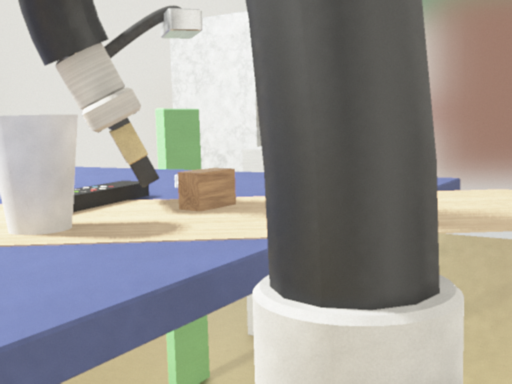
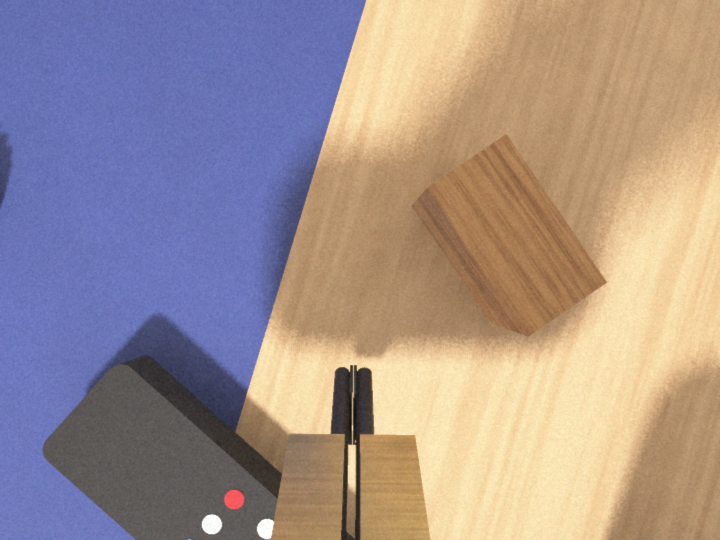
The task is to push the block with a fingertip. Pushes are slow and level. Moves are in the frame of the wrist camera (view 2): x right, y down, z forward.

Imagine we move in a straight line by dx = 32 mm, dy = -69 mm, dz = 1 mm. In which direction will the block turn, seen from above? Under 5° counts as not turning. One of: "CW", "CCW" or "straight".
CW

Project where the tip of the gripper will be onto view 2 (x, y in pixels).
(443, 194)

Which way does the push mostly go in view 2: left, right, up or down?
up

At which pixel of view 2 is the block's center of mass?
(497, 239)
